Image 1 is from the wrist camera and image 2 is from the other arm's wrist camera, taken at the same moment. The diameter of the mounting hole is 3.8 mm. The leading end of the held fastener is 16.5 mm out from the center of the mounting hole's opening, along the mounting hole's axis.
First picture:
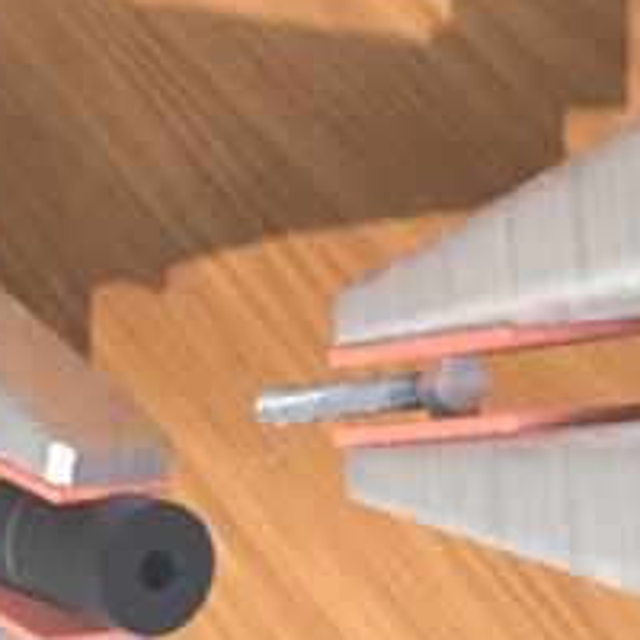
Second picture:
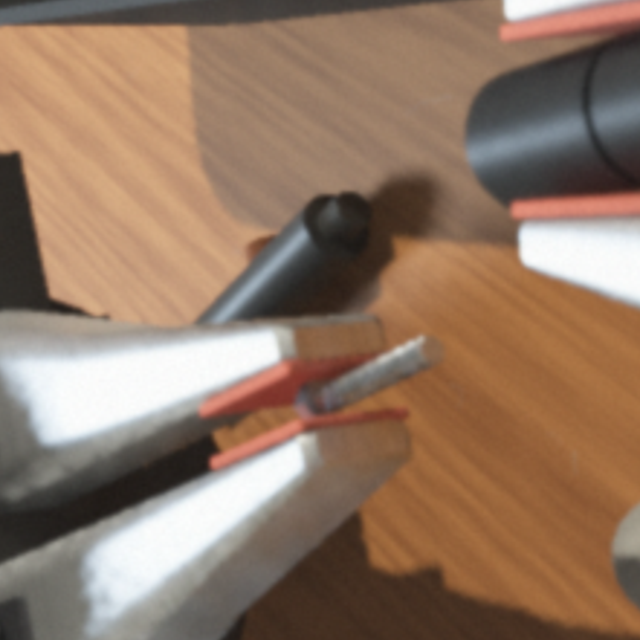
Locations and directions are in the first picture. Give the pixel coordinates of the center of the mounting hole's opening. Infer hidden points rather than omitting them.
(157, 570)

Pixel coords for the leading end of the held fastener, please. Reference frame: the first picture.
(269, 407)

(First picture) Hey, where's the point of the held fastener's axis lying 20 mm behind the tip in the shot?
(437, 388)

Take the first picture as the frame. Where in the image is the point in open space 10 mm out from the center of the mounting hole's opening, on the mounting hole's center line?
(223, 591)

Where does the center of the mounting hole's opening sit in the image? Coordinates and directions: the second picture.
(526, 141)

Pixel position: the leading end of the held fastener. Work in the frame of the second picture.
(432, 350)

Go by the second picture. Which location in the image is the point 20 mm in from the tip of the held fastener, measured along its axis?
(329, 399)

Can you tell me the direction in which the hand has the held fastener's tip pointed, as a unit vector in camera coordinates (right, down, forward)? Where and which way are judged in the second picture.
[0.30, -0.27, -0.91]

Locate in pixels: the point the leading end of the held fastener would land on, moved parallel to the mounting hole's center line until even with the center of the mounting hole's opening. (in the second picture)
(544, 335)

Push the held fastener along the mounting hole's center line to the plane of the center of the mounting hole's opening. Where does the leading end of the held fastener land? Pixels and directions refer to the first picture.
(155, 385)

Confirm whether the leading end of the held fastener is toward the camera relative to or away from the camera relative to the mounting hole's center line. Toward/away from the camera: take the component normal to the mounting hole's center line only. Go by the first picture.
toward

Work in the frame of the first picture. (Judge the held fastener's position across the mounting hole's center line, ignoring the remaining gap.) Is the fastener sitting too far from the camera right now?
No

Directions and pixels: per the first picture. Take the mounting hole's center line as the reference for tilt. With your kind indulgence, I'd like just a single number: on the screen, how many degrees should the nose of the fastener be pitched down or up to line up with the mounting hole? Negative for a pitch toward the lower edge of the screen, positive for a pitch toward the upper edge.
+10°

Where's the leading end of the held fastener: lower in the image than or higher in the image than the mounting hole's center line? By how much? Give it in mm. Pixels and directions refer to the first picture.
higher, 16 mm

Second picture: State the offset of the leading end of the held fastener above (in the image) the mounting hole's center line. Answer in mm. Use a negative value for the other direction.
-17

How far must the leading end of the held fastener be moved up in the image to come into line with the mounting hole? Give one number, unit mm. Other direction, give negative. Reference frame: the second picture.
17
